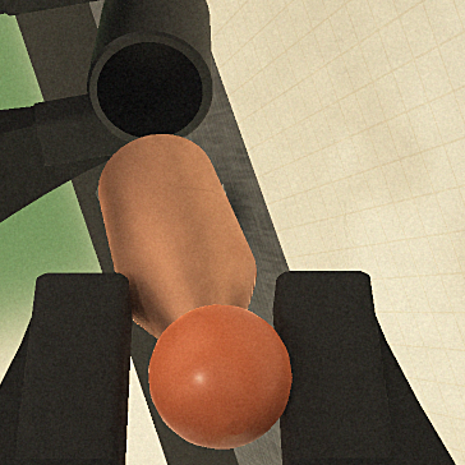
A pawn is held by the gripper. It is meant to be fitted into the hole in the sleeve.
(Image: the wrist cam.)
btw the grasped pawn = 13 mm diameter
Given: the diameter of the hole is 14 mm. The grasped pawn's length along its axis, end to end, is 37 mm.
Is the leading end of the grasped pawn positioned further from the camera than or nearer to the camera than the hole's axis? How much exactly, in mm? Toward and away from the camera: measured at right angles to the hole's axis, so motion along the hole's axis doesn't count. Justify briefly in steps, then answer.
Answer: Leading end at [156, 185], hole at [149, 92]
Gap along the axis ≈ 24.3 mm
Pushed straight in, it lands at [162, 85]
Its miss has a component of 7.9 px nearer to the camera
Scale that way ≈ 6.92 px/mm
Offset = 7.9 / 6.92 = 1.1 mm
Answer: nearer, 1.1 mm

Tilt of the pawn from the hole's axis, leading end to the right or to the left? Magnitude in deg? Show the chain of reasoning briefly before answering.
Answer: Leading end at [156, 185]
30 mm back along its center line: [217, 368]
If it were straight, that would be at [144, 382]
The difference has a component of 70.9 px to the right
At about 12.15 px/mm, that's 70.9 / 12.15 = 5.8 mm
Its tail end leans asin(5.8 / 30) = 11° that way, so its leading end points to the left
Answer: left, 11°

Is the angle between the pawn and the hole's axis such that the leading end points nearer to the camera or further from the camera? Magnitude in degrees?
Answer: further, 3°
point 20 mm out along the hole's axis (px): [143, 172]
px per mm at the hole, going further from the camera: 6.9
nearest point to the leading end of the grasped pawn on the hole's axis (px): [141, 192]
